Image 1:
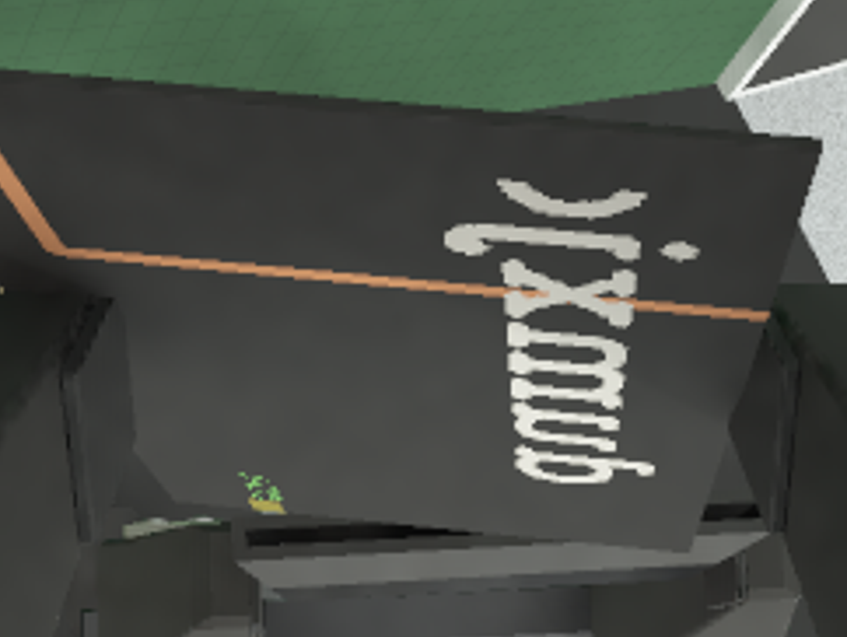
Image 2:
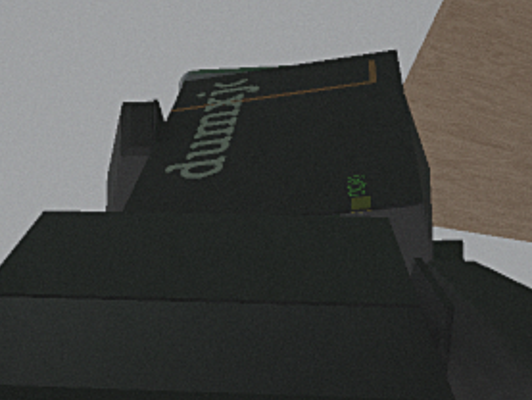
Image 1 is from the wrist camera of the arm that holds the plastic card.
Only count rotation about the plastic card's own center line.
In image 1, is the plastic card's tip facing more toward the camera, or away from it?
Away
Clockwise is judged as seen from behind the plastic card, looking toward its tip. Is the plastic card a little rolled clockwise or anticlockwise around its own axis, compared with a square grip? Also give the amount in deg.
Clockwise, 8 degrees
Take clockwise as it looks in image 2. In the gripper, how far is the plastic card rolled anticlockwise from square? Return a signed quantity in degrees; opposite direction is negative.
8
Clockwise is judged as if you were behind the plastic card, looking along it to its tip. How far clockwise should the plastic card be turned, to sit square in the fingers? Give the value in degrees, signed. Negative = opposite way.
-8
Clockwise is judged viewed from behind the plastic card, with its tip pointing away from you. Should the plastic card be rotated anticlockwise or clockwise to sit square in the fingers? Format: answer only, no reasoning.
Anticlockwise
